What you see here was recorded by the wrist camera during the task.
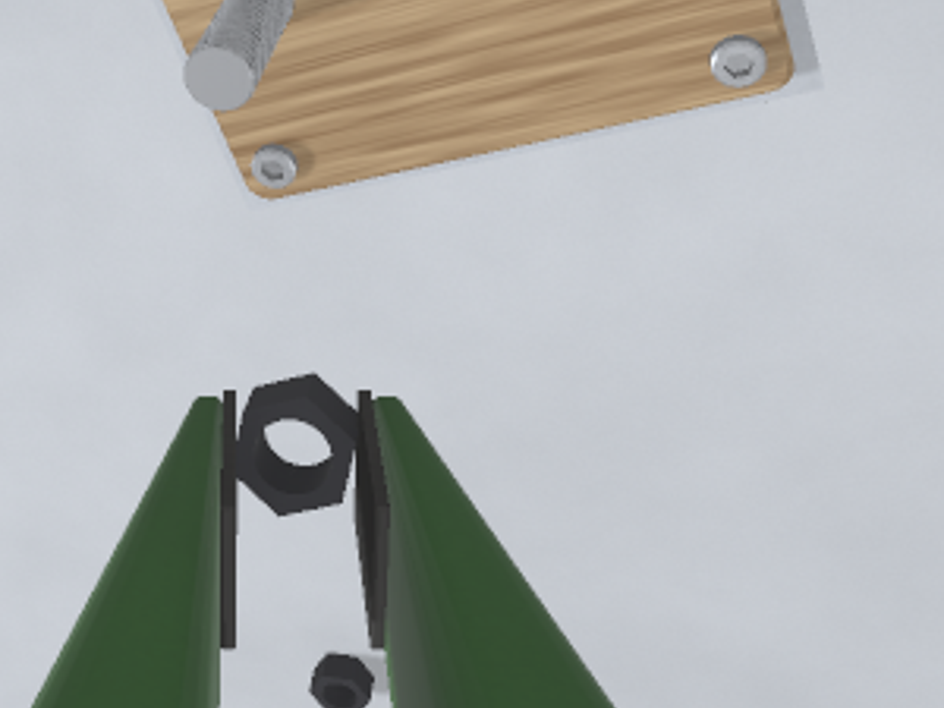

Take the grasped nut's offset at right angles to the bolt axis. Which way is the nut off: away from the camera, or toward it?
away
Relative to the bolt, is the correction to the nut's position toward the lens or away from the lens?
Toward the lens
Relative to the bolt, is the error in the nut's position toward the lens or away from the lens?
Away from the lens
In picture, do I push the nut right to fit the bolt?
No
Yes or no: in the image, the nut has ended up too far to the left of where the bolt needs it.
No
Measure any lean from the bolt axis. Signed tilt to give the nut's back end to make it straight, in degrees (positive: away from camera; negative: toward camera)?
+18°
